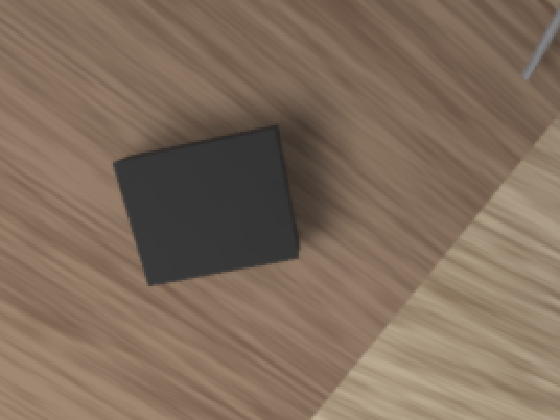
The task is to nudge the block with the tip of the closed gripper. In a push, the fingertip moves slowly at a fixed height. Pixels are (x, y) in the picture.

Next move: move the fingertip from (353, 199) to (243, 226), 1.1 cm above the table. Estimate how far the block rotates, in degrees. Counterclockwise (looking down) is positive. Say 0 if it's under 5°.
-17
